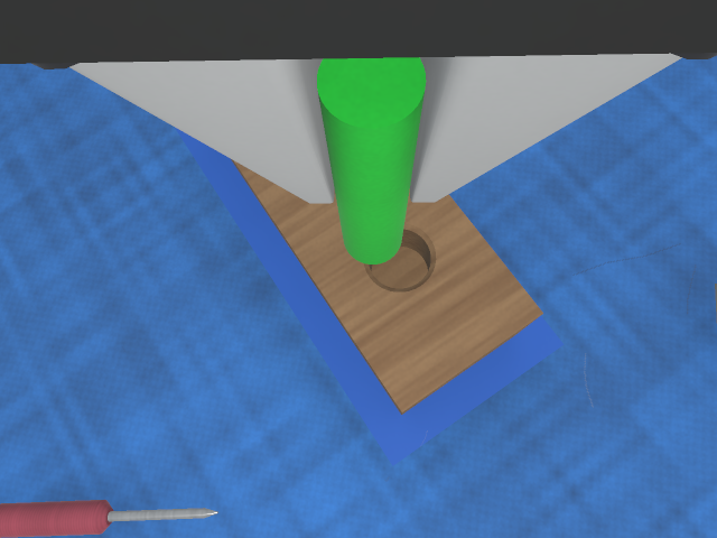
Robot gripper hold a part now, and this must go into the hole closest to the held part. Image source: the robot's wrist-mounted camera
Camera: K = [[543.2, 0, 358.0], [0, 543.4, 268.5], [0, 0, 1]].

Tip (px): (372, 236)
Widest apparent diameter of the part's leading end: 59 px
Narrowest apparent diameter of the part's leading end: 56 px
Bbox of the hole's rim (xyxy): [368, 227, 431, 287]
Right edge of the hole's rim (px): (431, 254)
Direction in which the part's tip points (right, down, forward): [0.03, 0.27, 0.96]
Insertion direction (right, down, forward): [0.07, 0.28, 0.96]

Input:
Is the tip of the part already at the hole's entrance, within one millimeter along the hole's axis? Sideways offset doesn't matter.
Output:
No
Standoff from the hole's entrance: 5.5 mm
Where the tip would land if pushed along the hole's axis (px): (373, 245)
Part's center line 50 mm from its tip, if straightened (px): (351, 86)

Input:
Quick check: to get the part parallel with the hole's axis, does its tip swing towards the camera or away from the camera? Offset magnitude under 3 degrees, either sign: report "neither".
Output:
neither

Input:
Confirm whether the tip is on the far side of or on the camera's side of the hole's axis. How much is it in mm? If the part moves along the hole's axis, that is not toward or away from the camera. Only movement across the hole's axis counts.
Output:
Far side, 3.0 mm

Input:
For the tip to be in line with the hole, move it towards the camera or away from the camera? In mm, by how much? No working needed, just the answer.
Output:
Towards, 3.0 mm

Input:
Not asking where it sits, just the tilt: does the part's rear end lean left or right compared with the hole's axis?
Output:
Right

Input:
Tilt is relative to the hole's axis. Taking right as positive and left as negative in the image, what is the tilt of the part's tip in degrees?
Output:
-2.5°
